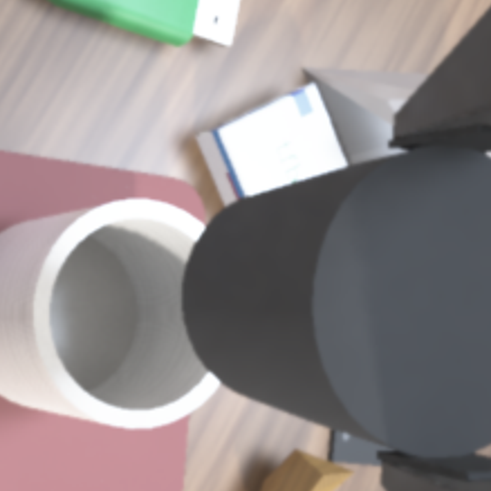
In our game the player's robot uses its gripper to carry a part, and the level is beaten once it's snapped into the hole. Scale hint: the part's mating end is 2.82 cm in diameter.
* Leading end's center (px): [277, 296]
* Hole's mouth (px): [141, 314]
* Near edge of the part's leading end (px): [181, 297]
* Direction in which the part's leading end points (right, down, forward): [-0.41, -0.02, 0.91]
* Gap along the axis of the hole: 36 mm
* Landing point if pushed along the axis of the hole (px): [151, 299]

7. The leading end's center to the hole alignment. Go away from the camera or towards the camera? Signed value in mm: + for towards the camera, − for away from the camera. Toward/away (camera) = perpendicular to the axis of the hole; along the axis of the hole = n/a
2

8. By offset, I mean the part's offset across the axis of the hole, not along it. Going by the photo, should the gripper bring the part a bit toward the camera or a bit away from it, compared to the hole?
A bit toward the camera, 2 mm.

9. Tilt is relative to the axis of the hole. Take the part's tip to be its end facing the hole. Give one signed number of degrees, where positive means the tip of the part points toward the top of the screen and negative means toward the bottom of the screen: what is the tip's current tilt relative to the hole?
2

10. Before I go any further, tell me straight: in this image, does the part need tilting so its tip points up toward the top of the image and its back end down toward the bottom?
No

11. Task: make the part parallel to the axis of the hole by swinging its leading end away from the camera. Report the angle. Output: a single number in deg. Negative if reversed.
-2

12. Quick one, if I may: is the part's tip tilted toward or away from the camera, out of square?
Away
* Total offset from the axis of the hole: 3 mm
